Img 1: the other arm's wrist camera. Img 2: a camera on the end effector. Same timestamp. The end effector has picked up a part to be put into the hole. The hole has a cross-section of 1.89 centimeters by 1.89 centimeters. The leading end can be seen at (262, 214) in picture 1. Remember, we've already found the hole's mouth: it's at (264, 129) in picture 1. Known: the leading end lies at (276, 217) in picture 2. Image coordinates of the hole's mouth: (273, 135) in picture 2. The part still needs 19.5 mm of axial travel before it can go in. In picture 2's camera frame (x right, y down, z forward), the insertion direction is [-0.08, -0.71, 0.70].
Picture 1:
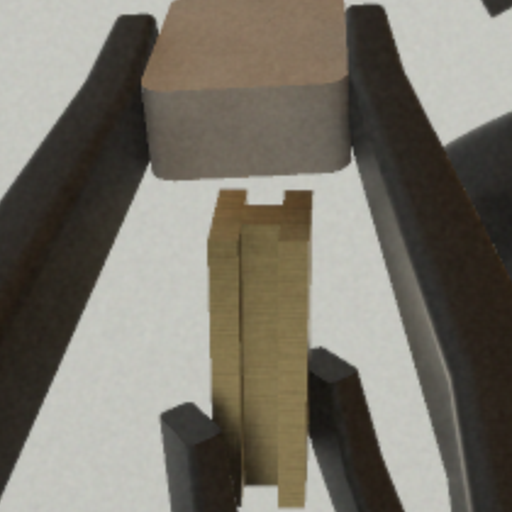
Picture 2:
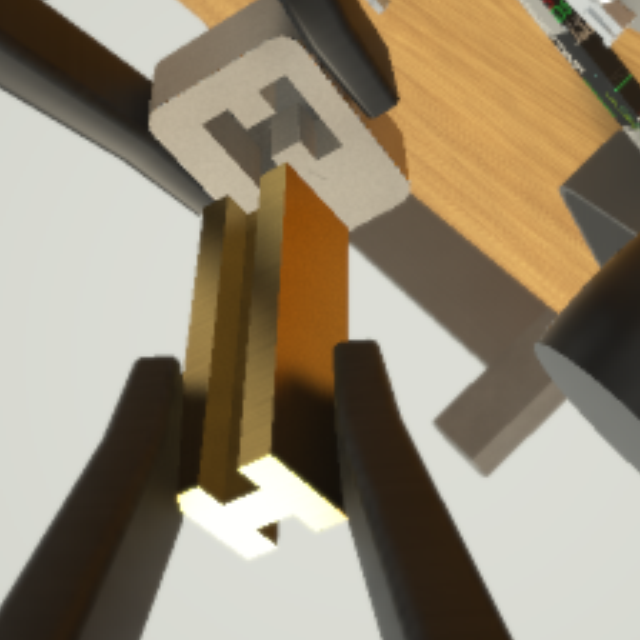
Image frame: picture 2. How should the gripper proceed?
Swing the part's rear end 3° to the right and 2° nearer to the camera, pivoting on its leading end. Shift the part 4 mm nearer to the camera. Then push it straight in.
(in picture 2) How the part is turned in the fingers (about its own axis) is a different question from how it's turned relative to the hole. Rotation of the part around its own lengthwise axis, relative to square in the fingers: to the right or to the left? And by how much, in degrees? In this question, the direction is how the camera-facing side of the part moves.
Left, 31°
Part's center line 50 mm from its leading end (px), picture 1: (263, 424)
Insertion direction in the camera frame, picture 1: [-0.02, -0.93, -0.37]
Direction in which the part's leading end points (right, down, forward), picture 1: [0.04, -0.93, -0.37]
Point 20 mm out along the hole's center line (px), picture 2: (274, 202)
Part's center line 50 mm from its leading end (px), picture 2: (262, 438)
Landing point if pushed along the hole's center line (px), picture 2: (275, 152)
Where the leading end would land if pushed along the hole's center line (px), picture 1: (255, 121)
